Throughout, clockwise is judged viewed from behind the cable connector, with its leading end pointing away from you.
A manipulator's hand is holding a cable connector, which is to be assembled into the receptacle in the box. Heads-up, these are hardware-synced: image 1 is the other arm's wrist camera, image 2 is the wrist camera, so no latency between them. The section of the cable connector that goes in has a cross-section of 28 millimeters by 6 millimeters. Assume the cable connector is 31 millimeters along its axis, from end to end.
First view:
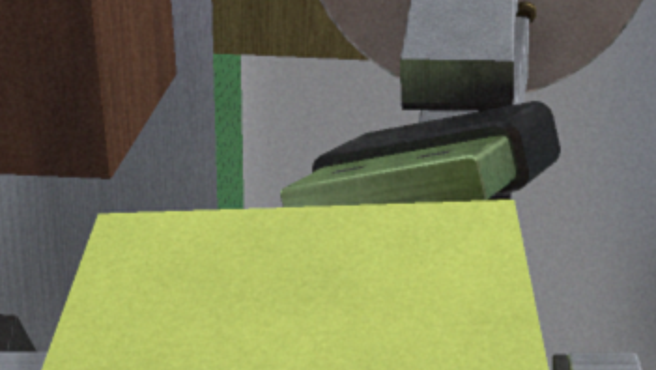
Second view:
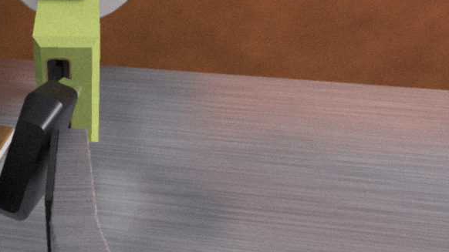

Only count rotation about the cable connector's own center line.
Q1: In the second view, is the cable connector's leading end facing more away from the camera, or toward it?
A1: Away
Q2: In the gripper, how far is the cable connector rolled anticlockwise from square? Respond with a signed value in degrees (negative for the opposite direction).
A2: -19
